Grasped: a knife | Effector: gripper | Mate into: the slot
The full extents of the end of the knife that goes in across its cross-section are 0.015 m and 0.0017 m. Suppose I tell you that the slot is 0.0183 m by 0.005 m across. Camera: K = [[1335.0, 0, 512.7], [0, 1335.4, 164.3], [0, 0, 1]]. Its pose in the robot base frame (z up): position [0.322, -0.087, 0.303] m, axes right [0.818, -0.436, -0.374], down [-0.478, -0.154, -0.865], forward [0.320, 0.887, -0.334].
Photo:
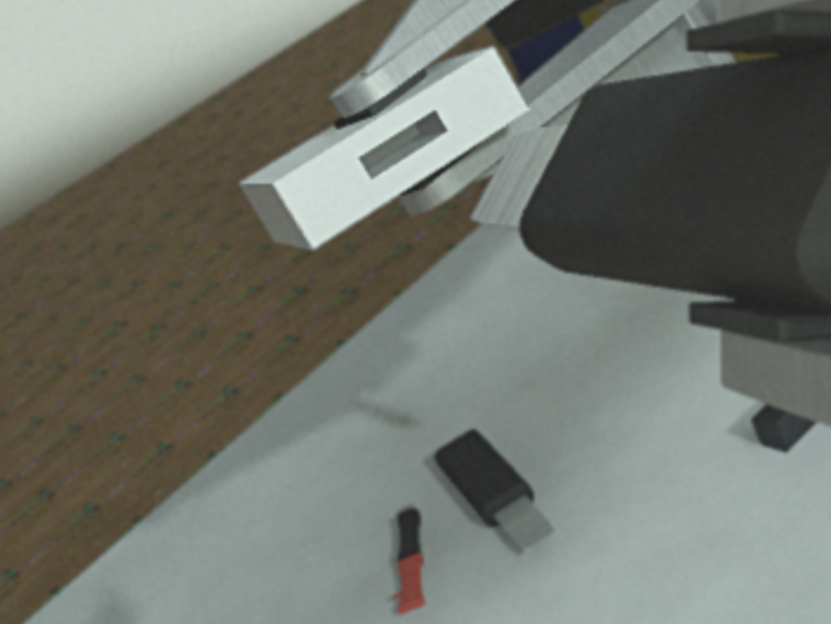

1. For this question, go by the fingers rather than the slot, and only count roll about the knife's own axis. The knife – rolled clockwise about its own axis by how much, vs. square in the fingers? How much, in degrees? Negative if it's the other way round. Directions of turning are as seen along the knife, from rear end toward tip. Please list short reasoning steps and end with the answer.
Across its tip, its midline runs from (473,219) to (516,138)
Square in the fingers, that would run from (495,225) to (494,131)
So it's rolled about 30° clockwise
So: 30
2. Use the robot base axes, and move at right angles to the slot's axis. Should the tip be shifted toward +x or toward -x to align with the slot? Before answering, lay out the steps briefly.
Move toward the bottom of the picture ≈ -6.5 mm, along [-0.43, -0.17, -0.89]
Move away from the viewer ≈ 7.0 mm, along [0.90, -0.08, -0.42]
x: -6.5 × -0.43 + 7.0 × 0.9 = 9.1 mm
So: +x
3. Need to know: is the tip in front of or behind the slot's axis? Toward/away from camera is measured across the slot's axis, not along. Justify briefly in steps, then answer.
Tip at (494,178), slot at (403,144)
Gap along the axis ≈ 69.5 mm
Pushed straight in, it lands at (370,179)
Its miss has a component of 35.3 px toward the viewer
Scale that way ≈ 5.01 px/mm
Offset = 35.3 / 5.01 = 7.0 mm
So: in front
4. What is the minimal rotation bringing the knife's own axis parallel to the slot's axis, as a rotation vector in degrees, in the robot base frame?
[0, 0, 0]
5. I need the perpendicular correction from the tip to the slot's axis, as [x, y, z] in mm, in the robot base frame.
[9.1, 0.5, 2.8]
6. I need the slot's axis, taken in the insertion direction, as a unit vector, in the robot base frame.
[0.00, 0.98, -0.19]
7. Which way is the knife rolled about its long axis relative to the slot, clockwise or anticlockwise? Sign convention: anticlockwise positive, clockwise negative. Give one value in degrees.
29
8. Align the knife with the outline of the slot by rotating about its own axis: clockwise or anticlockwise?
clockwise
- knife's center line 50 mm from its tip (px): (653,177)
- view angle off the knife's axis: 20 deg
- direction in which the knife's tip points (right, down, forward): [-0.36, 0.01, 0.93]
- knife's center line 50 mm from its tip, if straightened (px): (653,177)
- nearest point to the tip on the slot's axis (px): (537,131)
